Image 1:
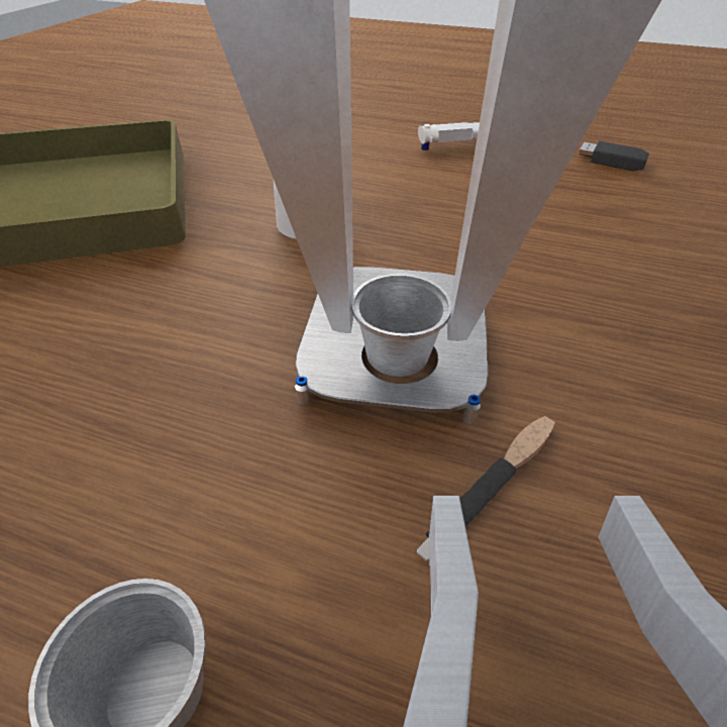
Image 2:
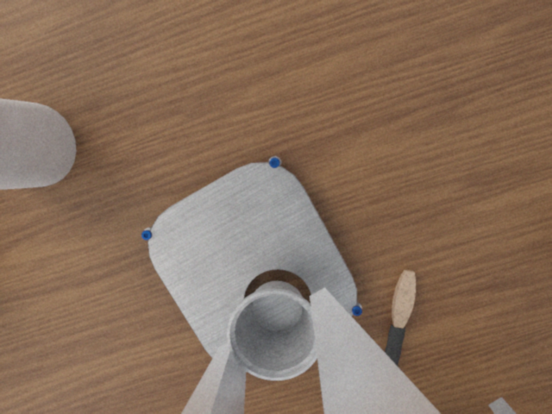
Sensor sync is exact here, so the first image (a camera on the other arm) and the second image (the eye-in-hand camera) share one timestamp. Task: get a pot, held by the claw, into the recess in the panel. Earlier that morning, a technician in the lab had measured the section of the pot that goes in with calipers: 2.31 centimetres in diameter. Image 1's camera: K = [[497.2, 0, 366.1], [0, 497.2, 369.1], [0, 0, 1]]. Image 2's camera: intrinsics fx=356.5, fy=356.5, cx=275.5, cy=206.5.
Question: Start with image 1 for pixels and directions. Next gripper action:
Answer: It's lined up and straight, so slide it straight in.
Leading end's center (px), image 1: (397, 354)
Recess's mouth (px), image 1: (399, 355)
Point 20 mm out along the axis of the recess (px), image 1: (402, 314)
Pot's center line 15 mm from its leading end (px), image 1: (399, 324)
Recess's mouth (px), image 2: (277, 302)
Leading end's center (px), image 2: (277, 306)
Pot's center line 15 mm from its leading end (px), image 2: (275, 323)
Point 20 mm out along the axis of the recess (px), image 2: (275, 324)
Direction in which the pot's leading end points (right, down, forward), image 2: [0.04, -0.15, 0.99]
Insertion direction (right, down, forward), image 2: [0.04, -0.15, 0.99]
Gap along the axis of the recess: 1.6 mm
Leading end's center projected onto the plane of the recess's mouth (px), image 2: (277, 305)
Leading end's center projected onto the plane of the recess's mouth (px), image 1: (397, 357)
